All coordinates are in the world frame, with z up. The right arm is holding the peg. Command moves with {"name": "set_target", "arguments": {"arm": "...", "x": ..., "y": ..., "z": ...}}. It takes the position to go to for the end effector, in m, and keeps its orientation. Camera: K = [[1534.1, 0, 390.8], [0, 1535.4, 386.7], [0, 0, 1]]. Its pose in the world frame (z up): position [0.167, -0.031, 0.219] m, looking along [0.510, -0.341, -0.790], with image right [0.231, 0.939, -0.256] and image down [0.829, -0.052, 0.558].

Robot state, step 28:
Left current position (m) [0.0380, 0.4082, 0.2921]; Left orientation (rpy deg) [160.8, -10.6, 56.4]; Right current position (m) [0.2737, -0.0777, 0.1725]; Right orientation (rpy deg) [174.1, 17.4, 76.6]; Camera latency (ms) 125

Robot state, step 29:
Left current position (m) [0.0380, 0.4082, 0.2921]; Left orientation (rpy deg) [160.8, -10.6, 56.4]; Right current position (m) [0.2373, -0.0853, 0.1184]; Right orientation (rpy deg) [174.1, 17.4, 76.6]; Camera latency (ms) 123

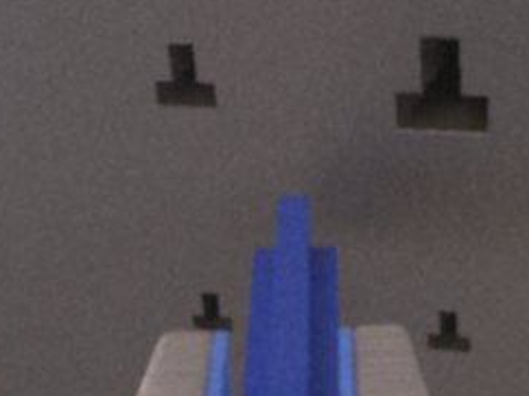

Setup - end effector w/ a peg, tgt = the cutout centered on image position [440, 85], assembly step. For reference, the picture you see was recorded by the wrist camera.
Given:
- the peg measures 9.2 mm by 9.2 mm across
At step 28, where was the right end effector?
[0.2737, -0.0777, 0.1725]
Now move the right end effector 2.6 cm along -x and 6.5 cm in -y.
{"name": "set_target", "arguments": {"arm": "right", "x": 0.2113, "y": -0.1503, "z": 0.1184}}
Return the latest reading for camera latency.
123 ms
